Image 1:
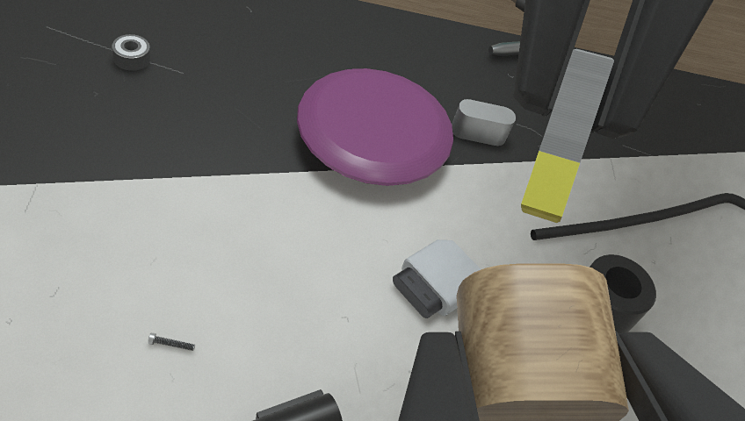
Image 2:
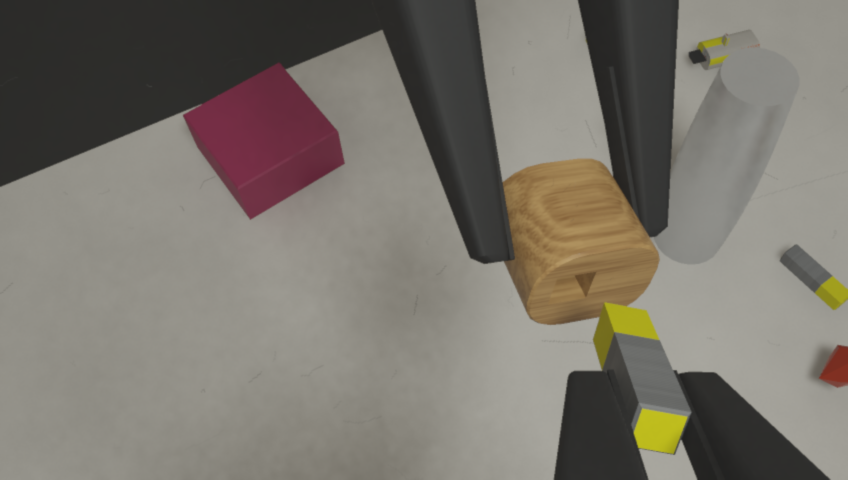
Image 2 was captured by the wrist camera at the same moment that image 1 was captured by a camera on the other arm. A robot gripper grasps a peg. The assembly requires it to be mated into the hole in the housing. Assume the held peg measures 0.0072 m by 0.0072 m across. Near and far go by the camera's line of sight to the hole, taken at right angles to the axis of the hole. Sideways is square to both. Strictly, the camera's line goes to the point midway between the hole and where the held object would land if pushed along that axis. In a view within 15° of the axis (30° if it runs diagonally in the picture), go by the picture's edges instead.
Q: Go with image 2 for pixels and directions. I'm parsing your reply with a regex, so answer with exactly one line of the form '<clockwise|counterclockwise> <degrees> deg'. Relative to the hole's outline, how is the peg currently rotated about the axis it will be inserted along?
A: clockwise 8 deg
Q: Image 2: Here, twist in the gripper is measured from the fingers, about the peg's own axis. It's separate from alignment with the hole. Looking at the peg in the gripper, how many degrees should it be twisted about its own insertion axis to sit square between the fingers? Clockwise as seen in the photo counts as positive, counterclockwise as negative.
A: -11°
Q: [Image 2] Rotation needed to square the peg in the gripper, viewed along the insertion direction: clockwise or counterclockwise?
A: Counterclockwise
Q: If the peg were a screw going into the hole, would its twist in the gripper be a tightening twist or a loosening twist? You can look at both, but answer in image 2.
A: It would be a tightening twist of 11 degrees.
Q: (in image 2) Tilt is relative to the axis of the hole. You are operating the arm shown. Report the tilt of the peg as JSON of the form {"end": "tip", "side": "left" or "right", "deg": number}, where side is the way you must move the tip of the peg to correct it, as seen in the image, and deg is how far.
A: {"end": "tip", "side": "left", "deg": 5}
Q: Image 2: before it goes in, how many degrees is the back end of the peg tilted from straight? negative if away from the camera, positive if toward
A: +32°
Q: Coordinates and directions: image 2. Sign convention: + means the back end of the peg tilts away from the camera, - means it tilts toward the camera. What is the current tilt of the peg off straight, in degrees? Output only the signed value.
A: -32
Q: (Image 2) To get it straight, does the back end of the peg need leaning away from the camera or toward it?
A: Away from the camera
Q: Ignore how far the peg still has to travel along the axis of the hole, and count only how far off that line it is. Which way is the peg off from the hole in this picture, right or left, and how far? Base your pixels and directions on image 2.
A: Right, 4.4 mm
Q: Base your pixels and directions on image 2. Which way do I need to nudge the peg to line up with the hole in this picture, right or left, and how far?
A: Left, 4.4 mm
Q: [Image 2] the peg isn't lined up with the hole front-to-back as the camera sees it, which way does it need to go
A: back, away from the camera
